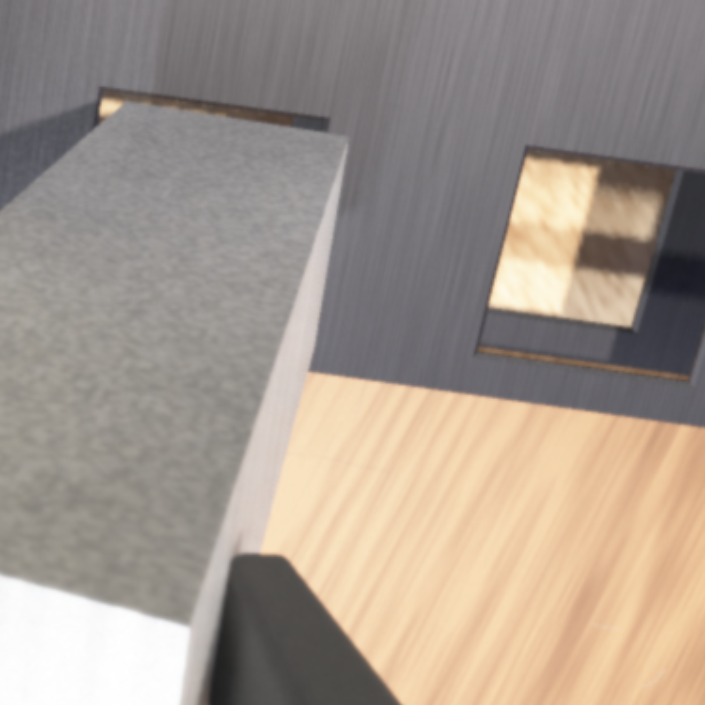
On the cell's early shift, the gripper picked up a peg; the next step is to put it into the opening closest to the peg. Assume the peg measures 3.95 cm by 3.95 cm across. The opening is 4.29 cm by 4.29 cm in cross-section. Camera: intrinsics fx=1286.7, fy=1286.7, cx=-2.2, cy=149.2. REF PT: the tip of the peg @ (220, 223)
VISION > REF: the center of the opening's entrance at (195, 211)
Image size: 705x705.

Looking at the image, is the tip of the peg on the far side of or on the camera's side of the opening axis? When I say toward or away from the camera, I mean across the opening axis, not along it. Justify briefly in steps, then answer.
Tip at (220, 223), opening at (195, 211)
Gap along the axis ≈ 20.6 mm
Pushed straight in, it lands at (208, 190)
Its miss has a component of 16.1 px towards the camera
Scale that way ≈ 4.84 px/mm
Offset = 16.1 / 4.84 = 3.3 mm
=> Camera's side

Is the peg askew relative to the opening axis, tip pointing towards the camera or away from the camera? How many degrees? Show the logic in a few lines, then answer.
Tip at (220, 223)
50 mm back along its center line: (163, 323)
If it were straight, that would be at (259, 334)
The difference has a component of 32.9 px towards the camera
At about 6.43 px/mm, that's 32.9 / 6.43 = 5.1 mm
Its back end leans asin(5.1 / 50) = 6° that way, so its tip points away from the camera
=> Away, 6 degrees

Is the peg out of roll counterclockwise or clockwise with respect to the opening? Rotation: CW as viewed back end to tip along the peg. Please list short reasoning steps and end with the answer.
Across its tip, its midline runs from (114, 204) to (331, 244)
Matched to the opening, that would run from (115, 199) to (330, 248)
So it's rolled about 2° counterclockwise
=> Counterclockwise

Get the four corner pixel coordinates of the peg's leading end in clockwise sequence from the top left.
(126, 101), (349, 136), (314, 346), (103, 302)

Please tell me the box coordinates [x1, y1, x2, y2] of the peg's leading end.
[103, 101, 349, 346]

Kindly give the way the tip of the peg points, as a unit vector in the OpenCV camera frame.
[0.32, -0.24, 0.92]

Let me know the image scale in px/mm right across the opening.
5.1
